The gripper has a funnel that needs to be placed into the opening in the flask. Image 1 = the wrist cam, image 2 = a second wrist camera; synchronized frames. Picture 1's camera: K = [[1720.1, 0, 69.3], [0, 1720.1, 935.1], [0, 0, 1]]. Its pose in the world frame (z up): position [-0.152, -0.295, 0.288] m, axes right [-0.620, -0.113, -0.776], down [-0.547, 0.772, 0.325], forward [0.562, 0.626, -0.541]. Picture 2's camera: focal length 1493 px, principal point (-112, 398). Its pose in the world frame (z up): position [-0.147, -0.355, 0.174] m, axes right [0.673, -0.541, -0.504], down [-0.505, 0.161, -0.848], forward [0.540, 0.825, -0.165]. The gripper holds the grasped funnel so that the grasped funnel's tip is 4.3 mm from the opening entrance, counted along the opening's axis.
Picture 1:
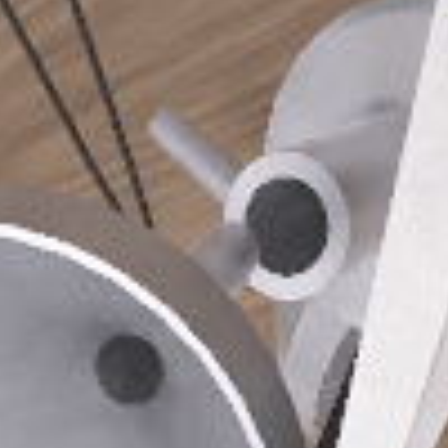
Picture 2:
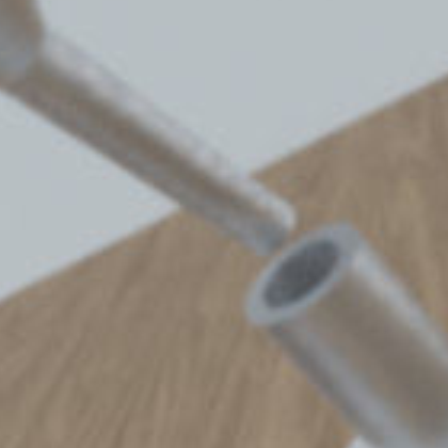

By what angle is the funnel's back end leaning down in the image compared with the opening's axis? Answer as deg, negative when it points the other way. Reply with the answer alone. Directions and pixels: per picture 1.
9
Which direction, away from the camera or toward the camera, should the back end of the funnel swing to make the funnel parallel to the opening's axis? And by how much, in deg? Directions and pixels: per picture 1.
away, 11°
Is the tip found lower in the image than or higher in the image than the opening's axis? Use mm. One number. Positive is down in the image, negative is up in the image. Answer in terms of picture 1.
0.1
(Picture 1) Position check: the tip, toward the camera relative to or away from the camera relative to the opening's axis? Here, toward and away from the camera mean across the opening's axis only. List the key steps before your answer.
Picture 1: tip at (230, 252), opening at (285, 227)
Picture 2: tip at (272, 230), opening at (300, 273)
Let g be the gap along the axis, d the offset away from picture 1's camera, and s the offset downward in picture 1
s ≈ 0.1 mm
In picture 1 it looks 6.9 mm out along the axis: 0.48 g + 0.88 d = 6.9
In picture 2 it looks 6.3 mm out along the axis: 0.89 g + 0.44 d + 0.08 s = 6.3
Solving: g = 4.4 mm, d = 5.5 mm
=> away
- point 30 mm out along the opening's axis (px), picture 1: (157, 282)
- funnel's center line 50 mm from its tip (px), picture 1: (101, 402)
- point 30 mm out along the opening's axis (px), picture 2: (143, 97)
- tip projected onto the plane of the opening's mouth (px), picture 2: (293, 254)
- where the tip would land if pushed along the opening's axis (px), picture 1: (248, 244)
